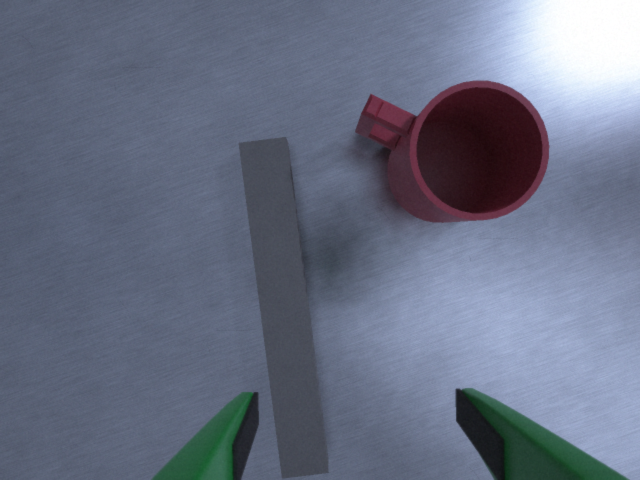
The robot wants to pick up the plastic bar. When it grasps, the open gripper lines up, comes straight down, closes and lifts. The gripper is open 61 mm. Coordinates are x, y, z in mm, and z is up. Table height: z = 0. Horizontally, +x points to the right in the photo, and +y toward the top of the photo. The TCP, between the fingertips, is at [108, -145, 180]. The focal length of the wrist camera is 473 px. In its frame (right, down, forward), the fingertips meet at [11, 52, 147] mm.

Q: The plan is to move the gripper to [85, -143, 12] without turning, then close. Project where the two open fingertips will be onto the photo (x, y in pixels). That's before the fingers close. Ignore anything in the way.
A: [257, 309] and [348, 308]

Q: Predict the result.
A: It's held firmly, and lifts cleanly.

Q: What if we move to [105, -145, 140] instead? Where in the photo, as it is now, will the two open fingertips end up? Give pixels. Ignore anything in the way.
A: [265, 369] and [419, 367]

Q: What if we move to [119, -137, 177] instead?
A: [292, 380] and [485, 377]

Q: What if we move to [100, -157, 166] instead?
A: [241, 429] and [420, 426]

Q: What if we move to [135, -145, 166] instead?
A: [343, 392] and [522, 389]

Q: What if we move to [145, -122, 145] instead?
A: [365, 315] and [525, 313]

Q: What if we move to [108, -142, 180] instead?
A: [258, 398] and [455, 394]

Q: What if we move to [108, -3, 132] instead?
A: [273, 18] and [423, 15]
